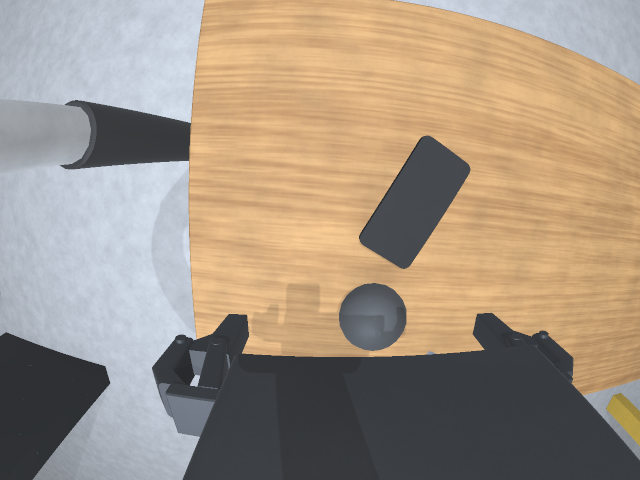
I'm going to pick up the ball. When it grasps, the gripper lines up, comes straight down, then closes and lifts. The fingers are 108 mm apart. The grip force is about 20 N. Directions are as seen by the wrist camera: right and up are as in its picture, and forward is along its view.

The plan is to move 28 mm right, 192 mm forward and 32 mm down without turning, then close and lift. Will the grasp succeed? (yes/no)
yes

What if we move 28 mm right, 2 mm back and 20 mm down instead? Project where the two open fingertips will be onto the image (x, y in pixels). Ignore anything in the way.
[308, 370] and [517, 358]

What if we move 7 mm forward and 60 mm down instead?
[257, 427] and [456, 423]

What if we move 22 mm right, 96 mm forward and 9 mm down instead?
[305, 305] and [444, 304]

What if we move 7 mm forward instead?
[251, 322] and [469, 321]
